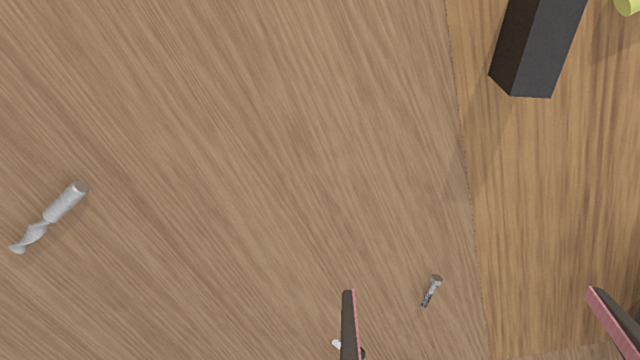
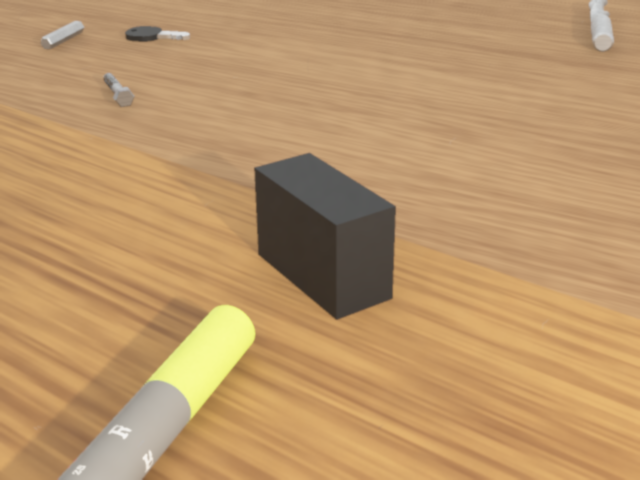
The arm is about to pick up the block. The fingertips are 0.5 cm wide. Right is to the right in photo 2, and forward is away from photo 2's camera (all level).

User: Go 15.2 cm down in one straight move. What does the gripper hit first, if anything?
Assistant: Nothing
